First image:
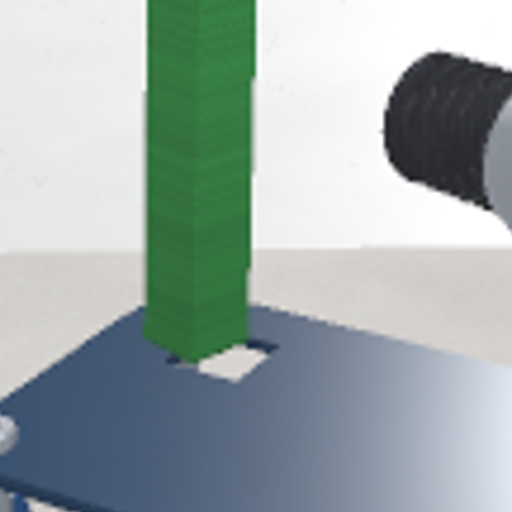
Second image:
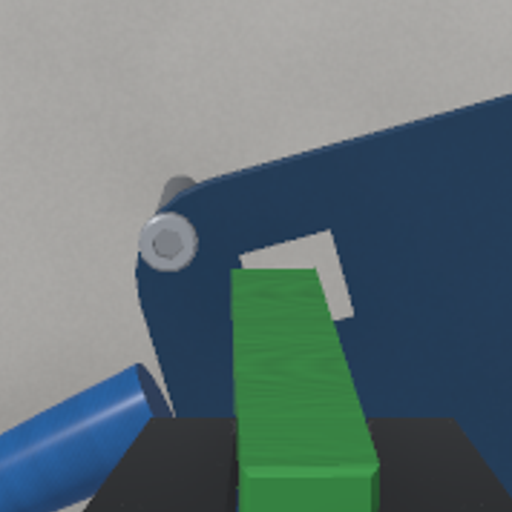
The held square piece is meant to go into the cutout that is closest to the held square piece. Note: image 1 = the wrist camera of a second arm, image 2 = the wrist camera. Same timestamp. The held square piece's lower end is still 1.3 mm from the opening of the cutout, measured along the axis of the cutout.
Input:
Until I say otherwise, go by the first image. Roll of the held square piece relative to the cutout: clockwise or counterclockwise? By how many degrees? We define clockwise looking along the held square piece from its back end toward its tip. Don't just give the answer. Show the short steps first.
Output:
Across its tip, its midline runs from (171, 353) to (219, 333)
Matched to the cutout, that would run from (177, 356) to (213, 331)
So it's rolled about 16° clockwise
Final answer: 16 deg clockwise

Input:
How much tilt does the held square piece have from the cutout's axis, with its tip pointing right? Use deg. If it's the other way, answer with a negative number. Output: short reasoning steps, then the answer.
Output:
Tip at (195, 343)
30 mm back along its center line: (199, 126)
If it were straight, that would be at (190, 127)
The difference has a component of 9.4 px right
At about 7.83 px/mm, that's 9.4 / 7.83 = 1.2 mm
Its back end leans asin(1.2 / 30) = 2° that way, so its tip points left
Final answer: -2
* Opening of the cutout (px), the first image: (222, 353)
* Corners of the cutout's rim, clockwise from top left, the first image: (164, 361), (209, 327), (280, 345), (236, 381)
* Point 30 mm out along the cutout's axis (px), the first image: (218, 137)
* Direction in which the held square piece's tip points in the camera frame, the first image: [-0.03, 0.97, 0.24]
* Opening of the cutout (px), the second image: (297, 287)
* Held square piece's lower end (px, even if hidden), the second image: (273, 308)
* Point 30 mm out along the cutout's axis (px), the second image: (303, 351)
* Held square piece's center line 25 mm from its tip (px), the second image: (281, 356)
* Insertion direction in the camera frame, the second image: [-0.02, -0.26, 0.97]
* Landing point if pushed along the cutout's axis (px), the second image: (273, 306)
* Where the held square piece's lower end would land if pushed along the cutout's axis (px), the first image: (195, 352)

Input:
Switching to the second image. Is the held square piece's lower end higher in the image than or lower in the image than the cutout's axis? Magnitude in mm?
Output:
2.3 mm lower

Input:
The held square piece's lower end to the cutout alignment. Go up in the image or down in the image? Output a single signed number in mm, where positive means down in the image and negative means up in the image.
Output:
-2.3
